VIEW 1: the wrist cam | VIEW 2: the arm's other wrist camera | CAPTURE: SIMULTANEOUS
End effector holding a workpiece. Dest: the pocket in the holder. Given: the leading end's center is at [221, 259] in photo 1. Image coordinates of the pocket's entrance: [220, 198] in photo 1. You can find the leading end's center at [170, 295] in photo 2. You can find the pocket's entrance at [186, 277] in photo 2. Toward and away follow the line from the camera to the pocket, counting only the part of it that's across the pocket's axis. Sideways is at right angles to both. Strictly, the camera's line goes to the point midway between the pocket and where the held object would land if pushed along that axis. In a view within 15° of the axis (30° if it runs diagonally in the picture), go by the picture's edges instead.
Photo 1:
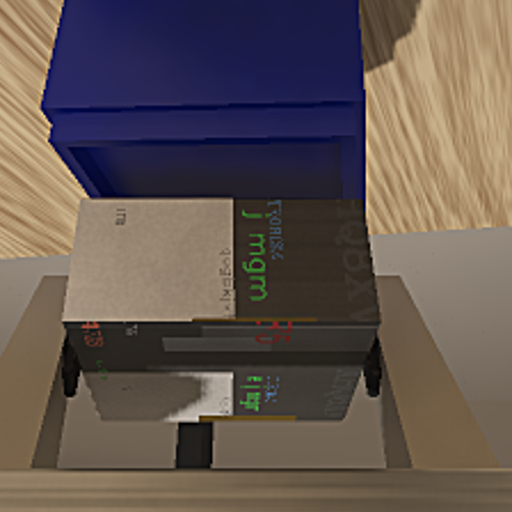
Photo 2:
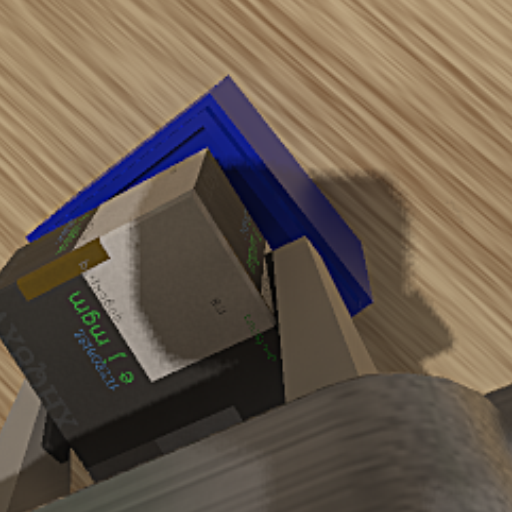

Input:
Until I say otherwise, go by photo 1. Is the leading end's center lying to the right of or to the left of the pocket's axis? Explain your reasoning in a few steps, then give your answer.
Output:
Leading end at [221, 259], pocket at [220, 198]
Gap along the axis ≈ 11.4 mm
Pushed straight in, it lands at [224, 200]
Its miss has a component of 4.3 px to the right
Scale that way ≈ 4.98 px/mm
Offset = 4.3 / 4.98 = 0.9 mm
So: Right
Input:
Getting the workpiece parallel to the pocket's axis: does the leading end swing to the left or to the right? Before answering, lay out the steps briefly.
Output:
Leading end at [221, 259]
20 mm back along its center line: [221, 372]
If it were straight, that would be at [215, 376]
The difference has a component of 5.5 px to the right
At about 5.74 px/mm, that's 5.5 / 5.74 = 1.0 mm
Its back end leans asin(1.0 / 20) = 3° that way, so its leading end points to the left
So: Right
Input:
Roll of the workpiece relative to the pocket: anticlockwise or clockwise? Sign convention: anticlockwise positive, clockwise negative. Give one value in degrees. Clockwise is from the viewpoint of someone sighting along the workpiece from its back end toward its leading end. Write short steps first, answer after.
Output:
Across its leading end, its midline runs from [100, 259] to [342, 259]
Matched to the pocket, that would run from [103, 266] to [343, 251]
So it's rolled about 8° clockwise
So: -8
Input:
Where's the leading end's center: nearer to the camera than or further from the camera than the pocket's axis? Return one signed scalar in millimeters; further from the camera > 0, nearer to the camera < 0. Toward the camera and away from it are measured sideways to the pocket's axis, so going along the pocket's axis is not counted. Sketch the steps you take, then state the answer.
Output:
Photo 1: leading end at [221, 259], pocket at [220, 198]
Photo 2: leading end at [170, 295], pocket at [186, 277]
Let g be the gap along the axis, d the offset away from photo 1's camera, and s the offset to the right in photo 1
s ≈ 0.9 mm
In photo 1 it looks 11.1 mm out along the axis: 0.93 g + 0.36 d = 11.1
In photo 2 it looks -1.5 mm across the axis (right is positive): -0.79 d - 0.61 s = -1.5
Solving: g = 11.5 mm, d = 1.2 mm
So: 1.2
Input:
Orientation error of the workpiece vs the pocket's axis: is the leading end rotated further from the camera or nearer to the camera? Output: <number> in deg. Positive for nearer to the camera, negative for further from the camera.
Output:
-8
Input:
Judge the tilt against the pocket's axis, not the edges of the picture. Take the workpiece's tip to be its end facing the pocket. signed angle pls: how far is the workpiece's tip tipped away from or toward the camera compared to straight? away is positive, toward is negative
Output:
+8°
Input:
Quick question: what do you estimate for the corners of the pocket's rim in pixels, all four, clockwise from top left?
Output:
[67, 147], [340, 142], [345, 239], [131, 239]
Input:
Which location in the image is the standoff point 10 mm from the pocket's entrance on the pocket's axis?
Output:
[217, 249]
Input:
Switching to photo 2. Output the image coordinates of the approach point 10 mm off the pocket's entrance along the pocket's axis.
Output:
[178, 296]
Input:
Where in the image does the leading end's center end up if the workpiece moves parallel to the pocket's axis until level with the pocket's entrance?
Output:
[180, 273]
